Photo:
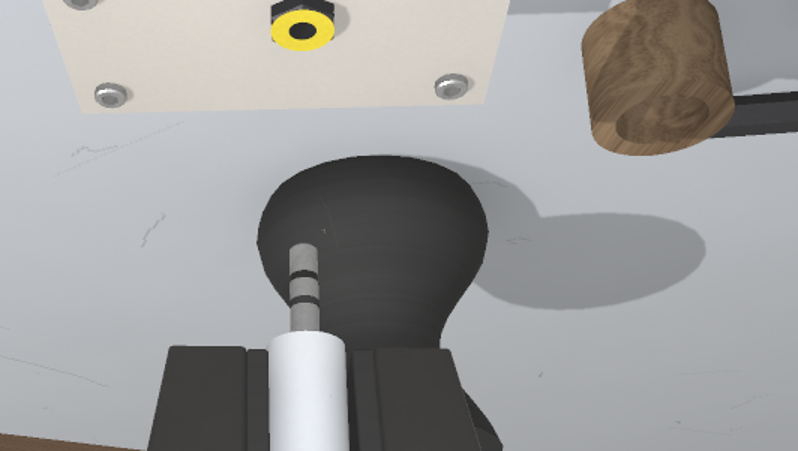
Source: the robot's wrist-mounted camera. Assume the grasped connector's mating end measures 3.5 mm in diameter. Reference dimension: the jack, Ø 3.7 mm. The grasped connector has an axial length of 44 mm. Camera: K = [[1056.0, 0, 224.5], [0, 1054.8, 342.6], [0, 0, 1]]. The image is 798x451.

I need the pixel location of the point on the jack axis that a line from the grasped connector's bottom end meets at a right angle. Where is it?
(303, 238)
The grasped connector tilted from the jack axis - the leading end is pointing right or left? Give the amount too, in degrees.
Left, 1 degree
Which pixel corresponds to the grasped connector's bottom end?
(303, 247)
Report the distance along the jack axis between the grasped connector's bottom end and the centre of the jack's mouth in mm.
31 mm
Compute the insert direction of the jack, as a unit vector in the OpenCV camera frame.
[0.02, -0.93, 0.37]
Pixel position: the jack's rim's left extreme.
(288, 31)
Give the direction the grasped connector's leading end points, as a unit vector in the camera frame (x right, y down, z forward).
[0.01, -0.90, 0.44]
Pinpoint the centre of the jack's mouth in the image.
(302, 30)
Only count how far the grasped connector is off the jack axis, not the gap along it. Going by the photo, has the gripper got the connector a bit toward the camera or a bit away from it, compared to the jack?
A bit away from the camera, 3 mm.
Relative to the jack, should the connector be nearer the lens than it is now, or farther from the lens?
Nearer
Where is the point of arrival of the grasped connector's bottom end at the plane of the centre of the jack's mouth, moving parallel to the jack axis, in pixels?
(302, 43)
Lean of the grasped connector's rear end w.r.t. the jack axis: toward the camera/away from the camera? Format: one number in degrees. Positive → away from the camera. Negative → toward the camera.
-4
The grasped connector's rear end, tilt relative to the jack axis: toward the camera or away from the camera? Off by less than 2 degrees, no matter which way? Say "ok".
Toward
